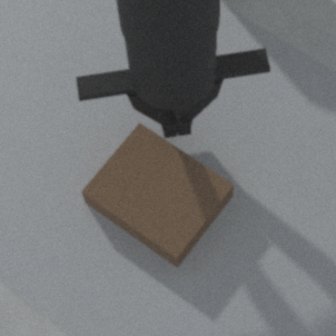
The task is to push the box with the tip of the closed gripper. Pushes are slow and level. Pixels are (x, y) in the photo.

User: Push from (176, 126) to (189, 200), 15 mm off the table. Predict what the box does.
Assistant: It slides, and turns clockwise by about 25° (seen from above).
